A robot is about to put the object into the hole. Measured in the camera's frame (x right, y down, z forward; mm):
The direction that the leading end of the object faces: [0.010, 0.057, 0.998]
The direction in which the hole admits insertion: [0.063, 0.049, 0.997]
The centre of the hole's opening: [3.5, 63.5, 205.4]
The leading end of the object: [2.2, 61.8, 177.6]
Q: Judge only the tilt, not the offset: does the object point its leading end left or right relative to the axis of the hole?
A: Left
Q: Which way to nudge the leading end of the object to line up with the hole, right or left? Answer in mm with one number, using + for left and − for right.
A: 0.4
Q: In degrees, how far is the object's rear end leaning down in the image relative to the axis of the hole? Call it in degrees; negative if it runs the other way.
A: -0.5
